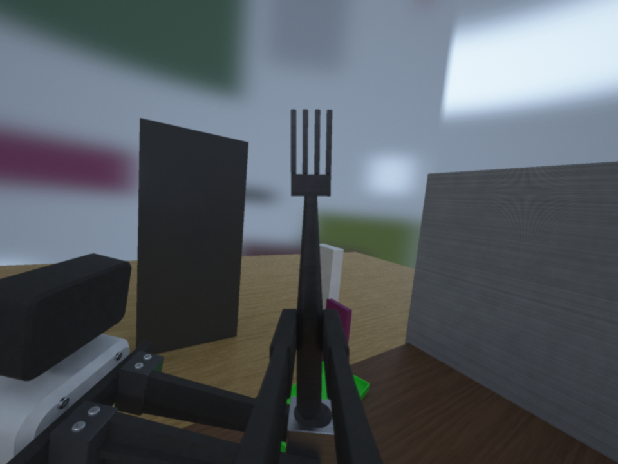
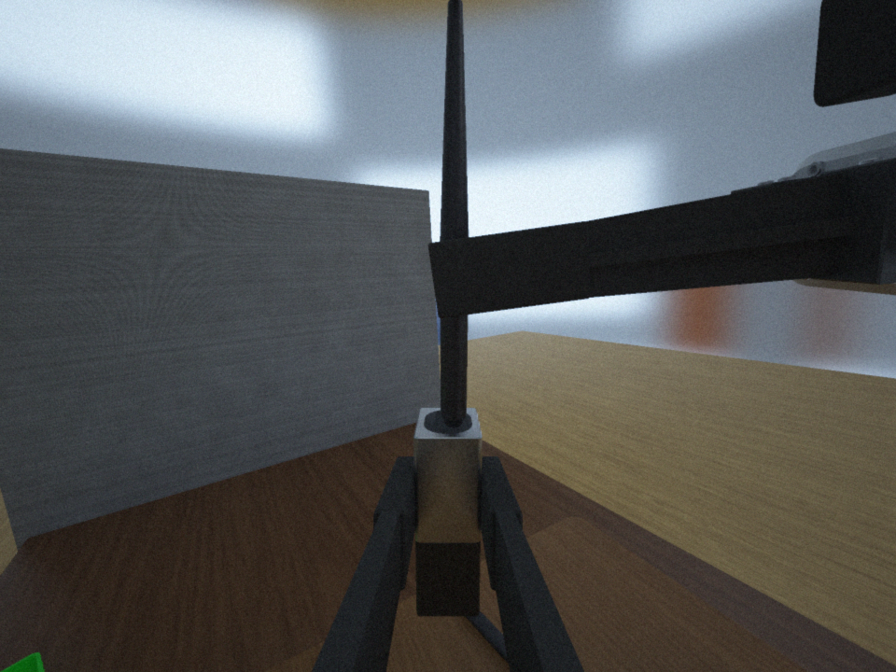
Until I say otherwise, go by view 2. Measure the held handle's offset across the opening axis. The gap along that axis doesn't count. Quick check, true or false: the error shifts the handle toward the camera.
True

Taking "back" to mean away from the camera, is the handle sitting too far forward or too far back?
too far forward

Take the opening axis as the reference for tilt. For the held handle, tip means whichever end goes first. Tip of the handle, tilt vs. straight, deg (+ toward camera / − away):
-5°

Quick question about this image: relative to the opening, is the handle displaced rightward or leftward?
It's displaced rightward.

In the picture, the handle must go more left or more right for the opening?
More left

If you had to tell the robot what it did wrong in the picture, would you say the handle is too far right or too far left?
I'd say it's too far right.
